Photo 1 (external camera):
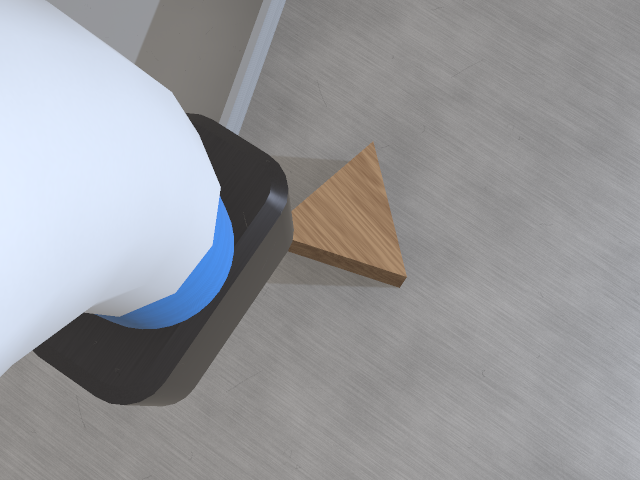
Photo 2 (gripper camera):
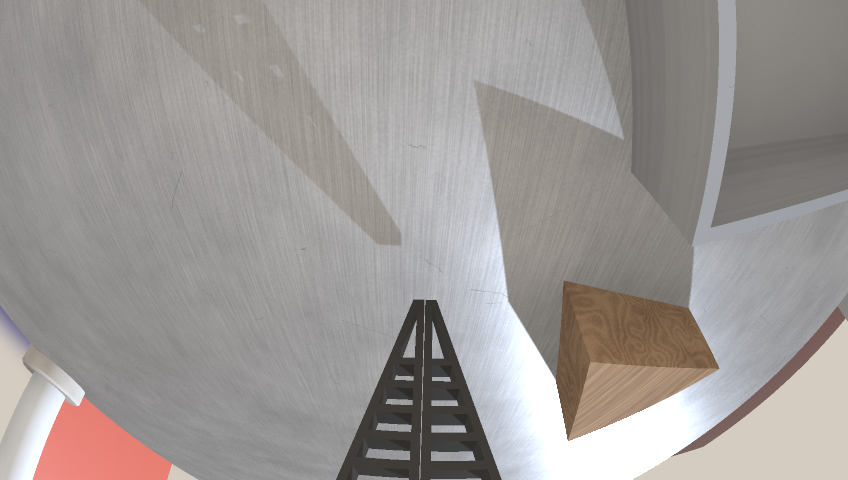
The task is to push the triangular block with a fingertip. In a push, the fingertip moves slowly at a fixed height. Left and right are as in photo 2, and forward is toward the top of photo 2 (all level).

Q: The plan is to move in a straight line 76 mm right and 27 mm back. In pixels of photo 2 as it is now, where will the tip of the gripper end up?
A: (624, 346)

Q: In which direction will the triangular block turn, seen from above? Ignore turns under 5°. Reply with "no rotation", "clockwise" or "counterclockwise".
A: clockwise

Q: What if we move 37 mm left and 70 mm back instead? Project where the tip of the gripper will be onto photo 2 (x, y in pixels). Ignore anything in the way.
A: (342, 402)

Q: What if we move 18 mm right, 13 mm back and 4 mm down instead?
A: (481, 322)
